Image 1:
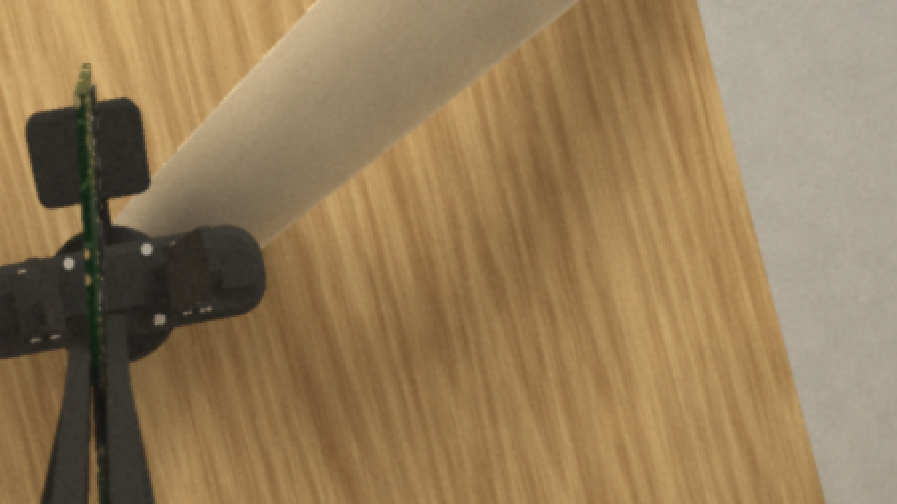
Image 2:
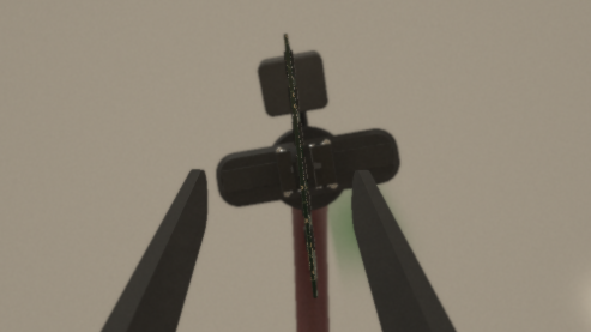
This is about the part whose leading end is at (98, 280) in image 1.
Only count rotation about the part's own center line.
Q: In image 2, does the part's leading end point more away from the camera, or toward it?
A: Toward

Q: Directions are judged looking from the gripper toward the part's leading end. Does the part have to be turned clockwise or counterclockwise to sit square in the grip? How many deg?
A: 3° clockwise

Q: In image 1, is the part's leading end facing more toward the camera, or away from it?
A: Away

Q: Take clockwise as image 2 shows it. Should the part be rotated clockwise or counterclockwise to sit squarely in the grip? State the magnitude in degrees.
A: 3° counterclockwise
